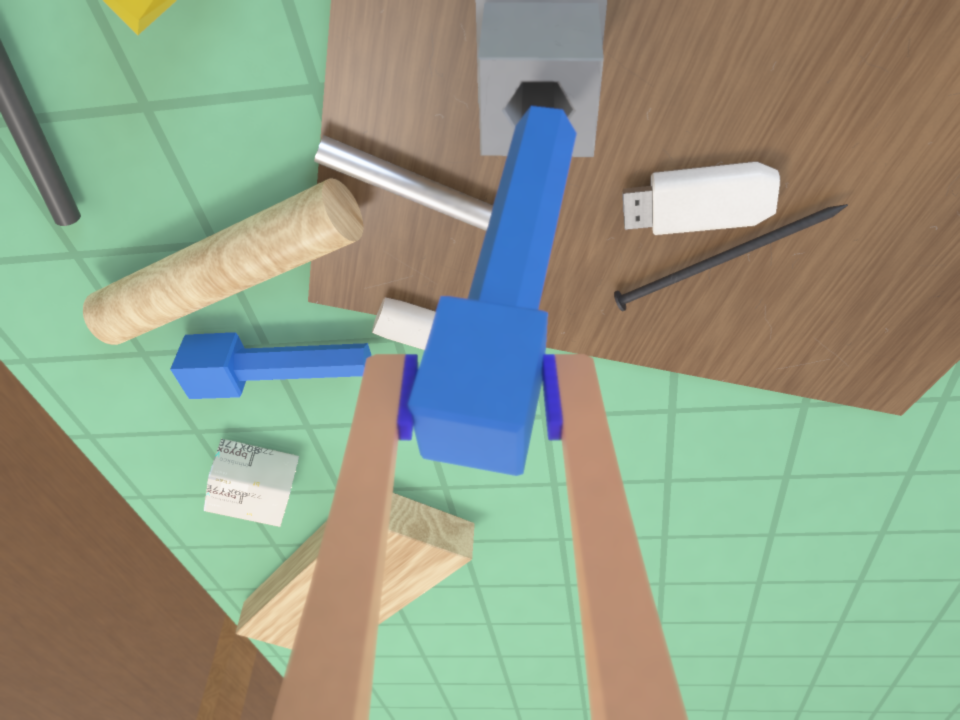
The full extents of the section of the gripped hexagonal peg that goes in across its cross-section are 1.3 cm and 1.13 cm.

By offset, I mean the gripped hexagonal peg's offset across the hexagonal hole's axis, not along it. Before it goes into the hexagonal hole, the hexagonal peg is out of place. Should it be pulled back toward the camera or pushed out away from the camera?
Pushed out

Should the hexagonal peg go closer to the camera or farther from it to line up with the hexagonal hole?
Farther

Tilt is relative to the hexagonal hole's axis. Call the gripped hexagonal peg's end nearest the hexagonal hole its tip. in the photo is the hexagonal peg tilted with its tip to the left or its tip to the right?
right

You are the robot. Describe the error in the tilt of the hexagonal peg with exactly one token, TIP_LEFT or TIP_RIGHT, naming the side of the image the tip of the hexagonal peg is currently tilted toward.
TIP_RIGHT

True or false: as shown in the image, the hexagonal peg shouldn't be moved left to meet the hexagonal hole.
False

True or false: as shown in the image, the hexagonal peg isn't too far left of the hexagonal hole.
True

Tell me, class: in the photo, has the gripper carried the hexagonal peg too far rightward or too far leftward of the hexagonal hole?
It has carried it too far rightward.

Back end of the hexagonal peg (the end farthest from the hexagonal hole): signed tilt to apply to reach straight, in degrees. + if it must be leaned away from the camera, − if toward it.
-10°

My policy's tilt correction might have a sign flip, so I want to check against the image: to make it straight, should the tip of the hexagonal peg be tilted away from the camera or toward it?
The tip should be tilted away from the camera.

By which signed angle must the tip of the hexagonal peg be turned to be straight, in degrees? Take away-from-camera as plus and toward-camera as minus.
+10°
